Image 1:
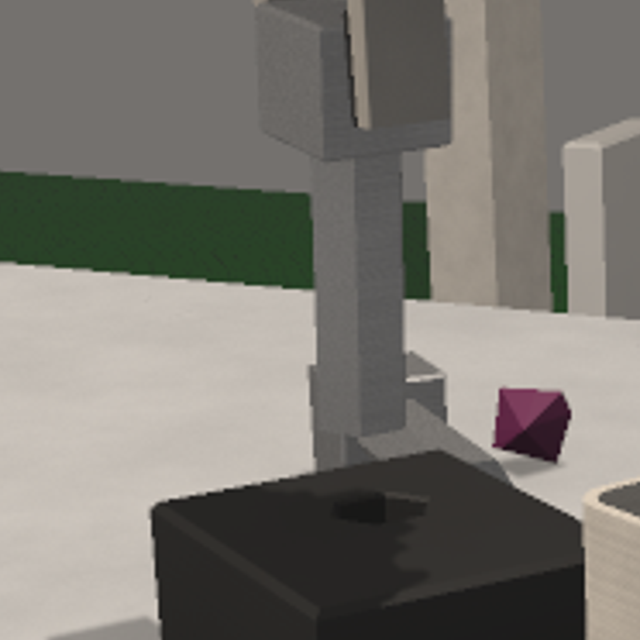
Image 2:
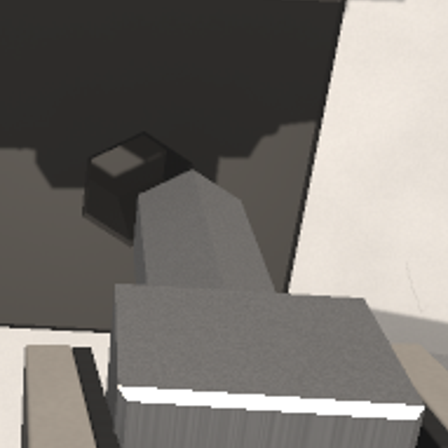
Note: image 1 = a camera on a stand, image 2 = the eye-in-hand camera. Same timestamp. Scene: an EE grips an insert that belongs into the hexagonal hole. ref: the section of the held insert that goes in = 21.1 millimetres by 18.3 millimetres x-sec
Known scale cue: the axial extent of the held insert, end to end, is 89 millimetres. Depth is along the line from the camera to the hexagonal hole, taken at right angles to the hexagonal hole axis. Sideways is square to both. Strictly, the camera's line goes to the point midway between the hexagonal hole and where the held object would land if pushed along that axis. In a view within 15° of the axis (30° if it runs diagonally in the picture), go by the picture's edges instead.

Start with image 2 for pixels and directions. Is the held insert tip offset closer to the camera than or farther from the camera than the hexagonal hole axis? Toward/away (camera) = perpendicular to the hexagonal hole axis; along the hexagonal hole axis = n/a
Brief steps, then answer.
Image 2: tip at [186, 225], hexagonal hole at [137, 190]
Image 1: tip at [363, 421], hexagonal hole at [380, 507]
Let g be the gap along the axis, d the offset away from image 2's camera, and s the offset to the right in image 2
s ≈ 6.1 mm
In image 2 it looks 8.9 mm out along the axis: 0.34 g + 0.94 d - 0.04 s = 8.9
In image 1 it looks 18.8 mm out along the axis: 0.95 g + 0.24 d + 0.19 s = 18.8
Solving: g = 17.7 mm, d = 3.3 mm
Answer: Farther

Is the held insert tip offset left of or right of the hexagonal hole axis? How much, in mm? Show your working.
Tip at [186, 225], hexagonal hole at [137, 190]
Gap along the axis ≈ 17.7 mm
Pushed straight in, it lands at [172, 193]
Its miss has a component of 31.7 px right
Scale that way ≈ 5.16 px/mm
Offset = 31.7 / 5.16 = 6.1 mm
Answer: Right, 6.1 mm

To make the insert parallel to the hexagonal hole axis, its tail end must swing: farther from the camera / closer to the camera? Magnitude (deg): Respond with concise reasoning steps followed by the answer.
If it were straight, the insert would be seen about 23° from end-on
It's seen about 21° from end-on
Its tail end leans 23 - 21 = 2° closer to the camera, so its tip points farther from the camera
Answer: Farther, 2°

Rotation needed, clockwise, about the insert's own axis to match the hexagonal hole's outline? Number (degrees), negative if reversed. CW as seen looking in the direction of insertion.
2

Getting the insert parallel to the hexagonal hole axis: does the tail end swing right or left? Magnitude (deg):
Right, 4°

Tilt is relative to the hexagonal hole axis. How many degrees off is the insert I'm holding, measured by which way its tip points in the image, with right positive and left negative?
4°
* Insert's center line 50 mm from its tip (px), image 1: [357, 195]
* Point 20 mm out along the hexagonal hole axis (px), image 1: [375, 418]
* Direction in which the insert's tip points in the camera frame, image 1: [-0.02, 0.93, 0.38]
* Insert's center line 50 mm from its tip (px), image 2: [213, 351]
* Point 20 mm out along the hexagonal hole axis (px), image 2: [149, 226]
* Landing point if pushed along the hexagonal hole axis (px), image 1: [367, 499]

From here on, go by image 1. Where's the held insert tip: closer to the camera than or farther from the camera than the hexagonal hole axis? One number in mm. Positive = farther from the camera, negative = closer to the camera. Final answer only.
6.4

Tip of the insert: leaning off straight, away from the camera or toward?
Away

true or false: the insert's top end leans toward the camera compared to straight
true
